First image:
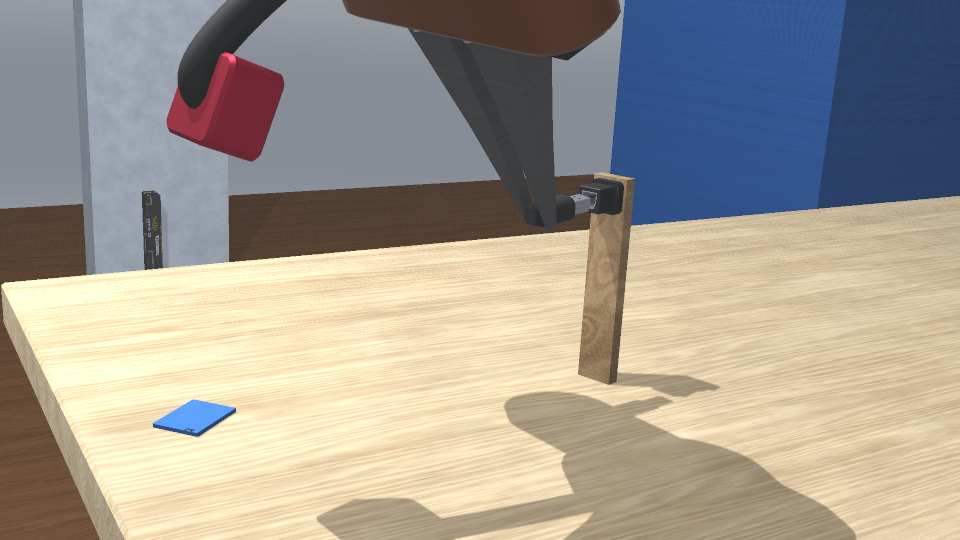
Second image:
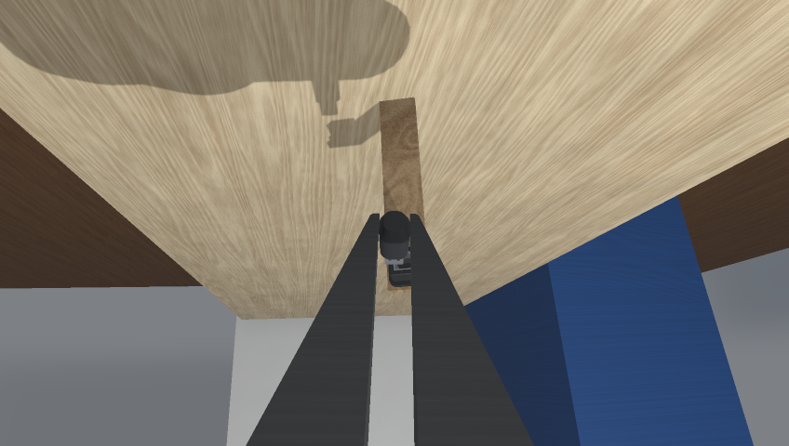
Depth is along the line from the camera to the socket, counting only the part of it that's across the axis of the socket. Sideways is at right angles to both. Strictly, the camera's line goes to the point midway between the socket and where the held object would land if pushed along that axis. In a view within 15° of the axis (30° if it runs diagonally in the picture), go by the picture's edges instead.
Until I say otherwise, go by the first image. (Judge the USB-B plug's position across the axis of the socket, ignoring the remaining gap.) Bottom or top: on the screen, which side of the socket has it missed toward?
bottom
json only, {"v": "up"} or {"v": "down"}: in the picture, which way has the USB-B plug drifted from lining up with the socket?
{"v": "down"}
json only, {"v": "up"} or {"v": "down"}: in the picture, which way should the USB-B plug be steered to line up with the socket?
{"v": "up"}
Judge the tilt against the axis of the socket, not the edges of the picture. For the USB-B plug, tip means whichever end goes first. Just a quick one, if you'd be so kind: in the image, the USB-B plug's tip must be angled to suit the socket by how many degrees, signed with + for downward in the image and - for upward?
+2.1°
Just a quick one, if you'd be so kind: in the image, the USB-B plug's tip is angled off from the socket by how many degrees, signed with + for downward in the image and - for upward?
-2.1°
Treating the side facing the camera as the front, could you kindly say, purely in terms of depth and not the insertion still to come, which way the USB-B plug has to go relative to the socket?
Toward the back
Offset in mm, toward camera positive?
3.1 mm
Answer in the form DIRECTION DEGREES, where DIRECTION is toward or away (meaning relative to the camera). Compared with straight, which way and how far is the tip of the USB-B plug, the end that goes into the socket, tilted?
toward 9.4
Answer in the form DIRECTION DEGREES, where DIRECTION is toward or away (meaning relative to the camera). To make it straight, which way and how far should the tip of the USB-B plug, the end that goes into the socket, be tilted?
away 9.4
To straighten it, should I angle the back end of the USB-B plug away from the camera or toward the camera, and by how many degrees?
Toward the camera, 9.4 degrees
